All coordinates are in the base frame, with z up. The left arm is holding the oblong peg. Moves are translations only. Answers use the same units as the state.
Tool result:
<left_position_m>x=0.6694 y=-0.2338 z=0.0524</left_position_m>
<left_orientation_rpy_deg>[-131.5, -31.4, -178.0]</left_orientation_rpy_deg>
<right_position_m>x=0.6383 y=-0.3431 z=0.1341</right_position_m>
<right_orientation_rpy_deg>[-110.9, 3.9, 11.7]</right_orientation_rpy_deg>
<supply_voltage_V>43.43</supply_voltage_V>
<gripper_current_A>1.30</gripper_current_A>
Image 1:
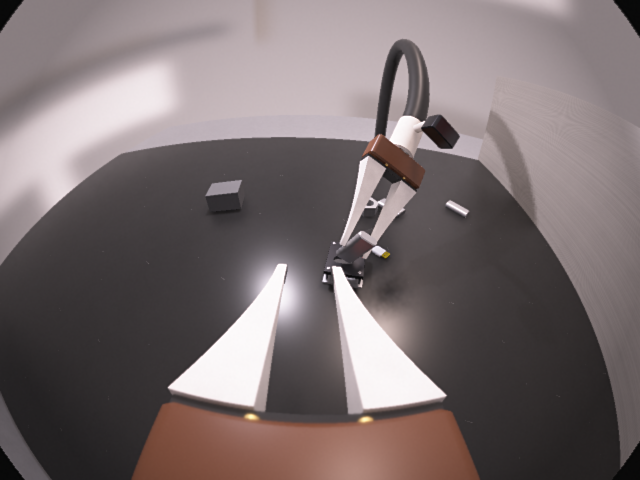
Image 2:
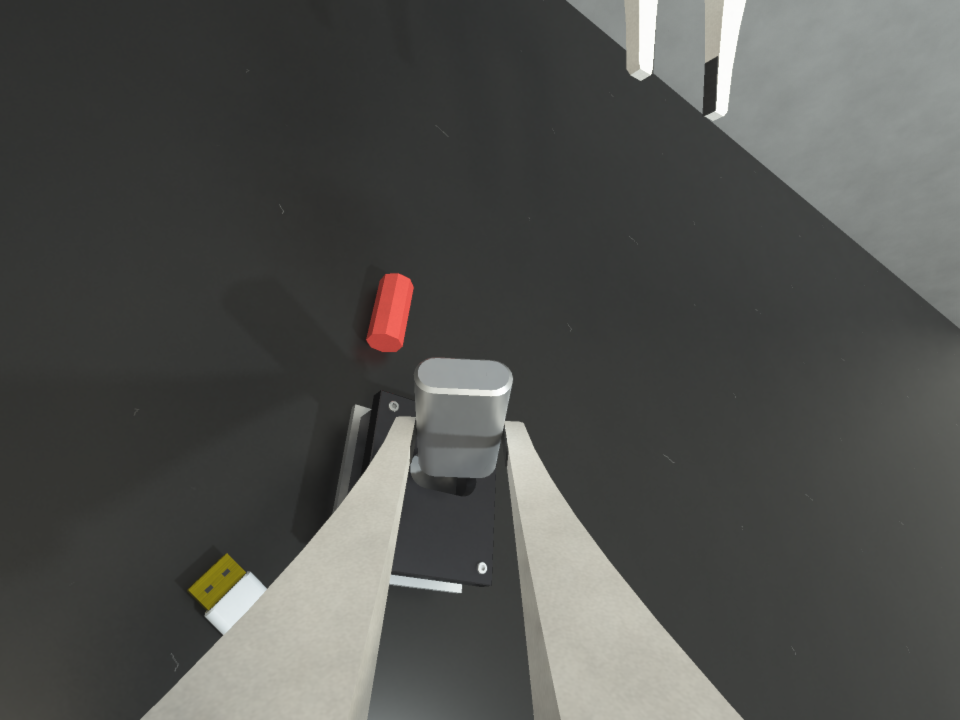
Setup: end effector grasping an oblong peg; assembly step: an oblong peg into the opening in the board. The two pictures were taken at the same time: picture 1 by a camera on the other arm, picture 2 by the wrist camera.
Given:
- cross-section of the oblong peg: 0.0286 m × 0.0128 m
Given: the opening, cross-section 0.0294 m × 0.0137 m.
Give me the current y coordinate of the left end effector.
-0.2338
